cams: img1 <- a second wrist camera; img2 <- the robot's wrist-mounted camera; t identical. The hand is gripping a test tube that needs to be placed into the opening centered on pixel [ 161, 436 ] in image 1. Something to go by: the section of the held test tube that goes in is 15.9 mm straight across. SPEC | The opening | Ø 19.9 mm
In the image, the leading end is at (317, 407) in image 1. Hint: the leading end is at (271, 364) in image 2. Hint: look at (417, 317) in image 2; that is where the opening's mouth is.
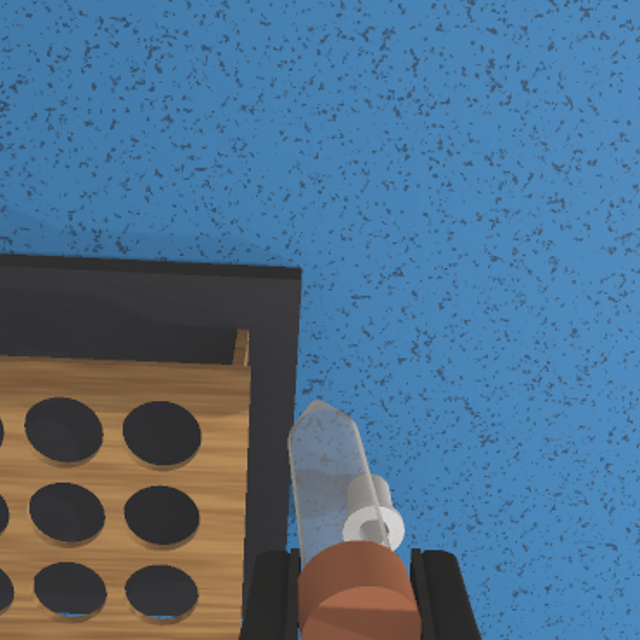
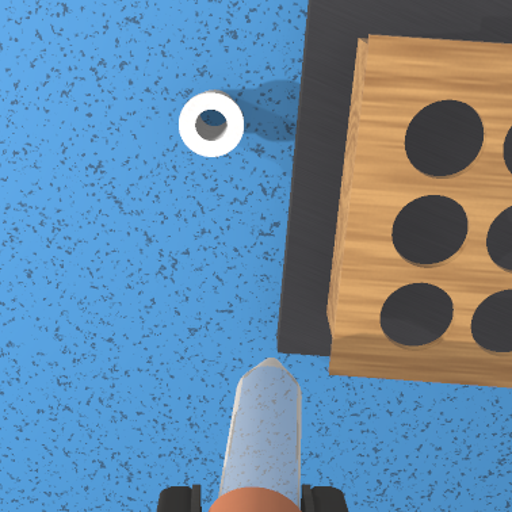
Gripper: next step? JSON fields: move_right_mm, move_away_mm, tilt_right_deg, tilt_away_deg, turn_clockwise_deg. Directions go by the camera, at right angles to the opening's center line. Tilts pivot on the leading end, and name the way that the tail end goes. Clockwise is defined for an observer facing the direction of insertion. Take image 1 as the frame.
{"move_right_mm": -36.4, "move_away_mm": 16.6, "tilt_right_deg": -4, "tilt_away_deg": 1, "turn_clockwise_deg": 0}
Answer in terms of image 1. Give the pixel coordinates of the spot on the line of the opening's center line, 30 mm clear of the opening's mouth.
(137, 515)
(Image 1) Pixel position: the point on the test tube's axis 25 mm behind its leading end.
(329, 469)
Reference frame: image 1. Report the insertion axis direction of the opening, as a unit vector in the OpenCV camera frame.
[-0.03, -0.30, 0.95]
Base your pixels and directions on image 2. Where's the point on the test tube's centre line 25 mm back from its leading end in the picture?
(266, 421)
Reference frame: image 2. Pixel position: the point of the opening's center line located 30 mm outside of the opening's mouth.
(447, 379)
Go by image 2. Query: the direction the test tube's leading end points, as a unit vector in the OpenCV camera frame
[0.11, -0.29, 0.95]
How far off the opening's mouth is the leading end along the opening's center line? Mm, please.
6 mm
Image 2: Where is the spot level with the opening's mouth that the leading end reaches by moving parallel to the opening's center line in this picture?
(271, 351)
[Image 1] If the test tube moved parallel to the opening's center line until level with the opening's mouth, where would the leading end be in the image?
(316, 394)
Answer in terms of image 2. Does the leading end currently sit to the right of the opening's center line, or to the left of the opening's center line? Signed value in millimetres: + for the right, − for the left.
-40
